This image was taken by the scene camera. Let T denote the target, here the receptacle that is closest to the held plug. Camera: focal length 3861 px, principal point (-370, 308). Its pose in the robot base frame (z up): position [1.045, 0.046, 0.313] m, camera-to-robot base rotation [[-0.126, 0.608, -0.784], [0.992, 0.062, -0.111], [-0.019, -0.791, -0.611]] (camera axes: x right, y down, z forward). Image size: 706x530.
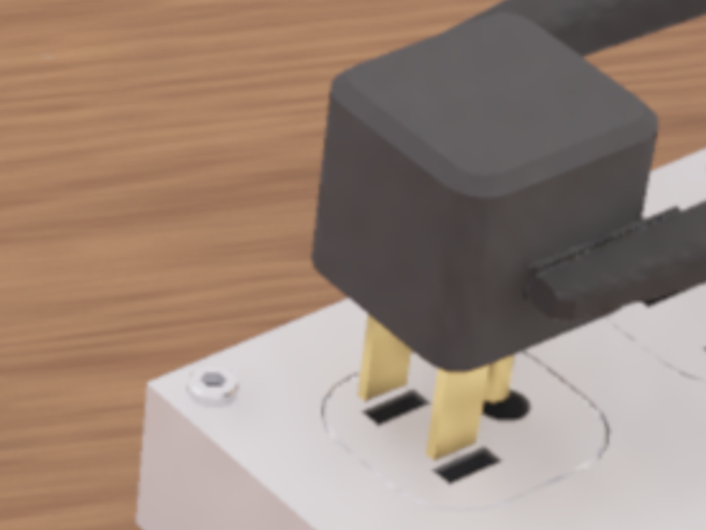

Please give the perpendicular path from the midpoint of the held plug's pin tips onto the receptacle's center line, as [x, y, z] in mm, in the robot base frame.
[0.8, 1.8, 0.0]
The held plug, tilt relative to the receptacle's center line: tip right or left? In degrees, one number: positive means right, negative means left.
0
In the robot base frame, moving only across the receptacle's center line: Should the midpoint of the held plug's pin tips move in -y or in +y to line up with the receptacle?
+y
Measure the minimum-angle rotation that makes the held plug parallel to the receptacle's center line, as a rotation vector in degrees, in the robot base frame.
[0, 0, 0]
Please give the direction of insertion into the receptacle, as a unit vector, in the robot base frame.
[0.00, 0.00, -1.00]
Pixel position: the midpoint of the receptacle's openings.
(464, 421)
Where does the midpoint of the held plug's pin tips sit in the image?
(450, 407)
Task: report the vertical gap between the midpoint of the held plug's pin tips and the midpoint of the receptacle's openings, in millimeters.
1
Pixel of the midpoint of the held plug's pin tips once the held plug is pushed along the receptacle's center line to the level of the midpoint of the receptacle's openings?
(448, 416)
